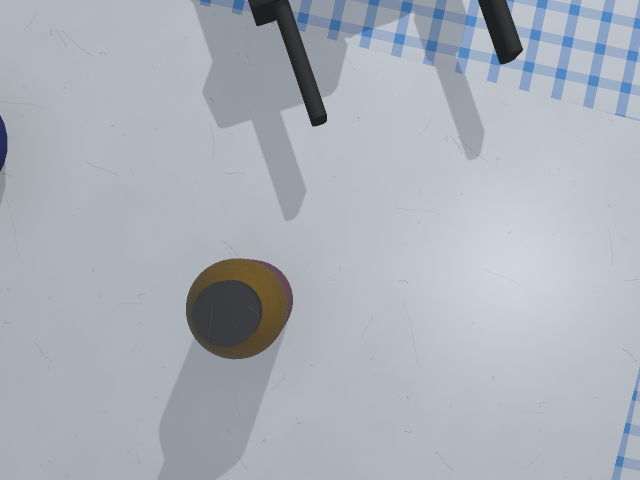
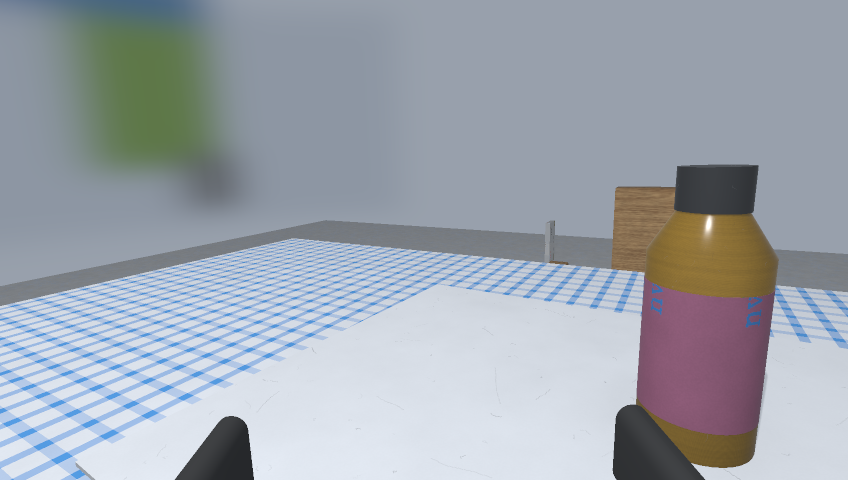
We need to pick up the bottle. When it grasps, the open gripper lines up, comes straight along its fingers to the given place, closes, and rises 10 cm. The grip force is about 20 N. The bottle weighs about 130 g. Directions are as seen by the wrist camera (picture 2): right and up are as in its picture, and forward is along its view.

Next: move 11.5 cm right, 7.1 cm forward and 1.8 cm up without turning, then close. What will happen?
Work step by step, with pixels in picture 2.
Open fingertips: [585, 331] and [812, 324]
Their height above the table: 5.3 cm
Way in: clear.
The fingers overlap it by 1.9 cm from their tips.
Width at the pads: 4.5 cm
Once gripped, the pads press on it about 15° from head-on.
Weight: about 130 g
Center of mass: [701, 325]
The pads can hold that.
Answer: It's held firmly, and lifts cleanly.
